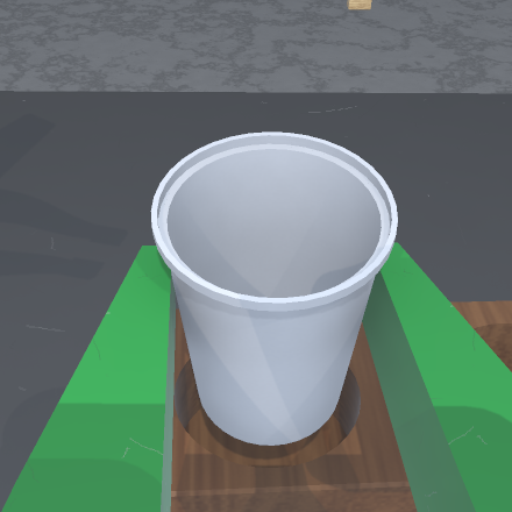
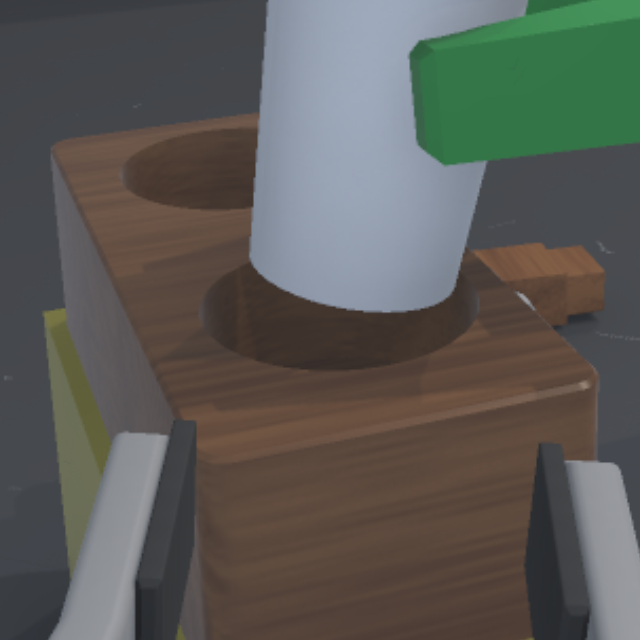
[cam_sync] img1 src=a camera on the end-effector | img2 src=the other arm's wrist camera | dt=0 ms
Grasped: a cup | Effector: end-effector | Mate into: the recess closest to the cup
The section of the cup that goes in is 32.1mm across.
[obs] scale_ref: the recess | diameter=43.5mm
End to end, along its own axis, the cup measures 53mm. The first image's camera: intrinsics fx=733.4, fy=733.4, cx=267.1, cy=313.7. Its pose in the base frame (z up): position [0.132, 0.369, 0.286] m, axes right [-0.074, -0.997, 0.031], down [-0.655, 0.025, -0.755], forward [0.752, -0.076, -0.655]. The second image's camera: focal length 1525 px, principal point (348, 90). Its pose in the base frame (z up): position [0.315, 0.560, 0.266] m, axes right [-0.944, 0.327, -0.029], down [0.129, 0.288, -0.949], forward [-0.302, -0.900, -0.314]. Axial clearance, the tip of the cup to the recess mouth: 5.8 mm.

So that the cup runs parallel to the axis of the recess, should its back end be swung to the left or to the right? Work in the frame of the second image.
Left
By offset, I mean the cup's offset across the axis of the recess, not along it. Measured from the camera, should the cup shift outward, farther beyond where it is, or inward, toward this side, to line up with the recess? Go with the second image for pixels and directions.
Inward
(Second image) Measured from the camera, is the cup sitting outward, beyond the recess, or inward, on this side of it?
Outward
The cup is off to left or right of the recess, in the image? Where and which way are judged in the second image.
Right
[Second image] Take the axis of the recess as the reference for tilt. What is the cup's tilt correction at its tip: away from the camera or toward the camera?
The tip needs 2° away from the camera.
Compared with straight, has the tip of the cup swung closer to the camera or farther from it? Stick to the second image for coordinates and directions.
closer
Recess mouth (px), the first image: (267, 392)
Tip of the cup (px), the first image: (269, 382)
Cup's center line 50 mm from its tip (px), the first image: (274, 221)
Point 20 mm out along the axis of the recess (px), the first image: (270, 328)
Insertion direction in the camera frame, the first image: [-0.03, 0.76, 0.65]
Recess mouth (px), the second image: (339, 302)
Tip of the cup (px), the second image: (352, 266)
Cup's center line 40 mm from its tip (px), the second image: (393, 17)
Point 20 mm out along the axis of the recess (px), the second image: (335, 182)
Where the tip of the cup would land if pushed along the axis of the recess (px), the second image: (353, 299)
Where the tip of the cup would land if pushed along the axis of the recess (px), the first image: (268, 399)
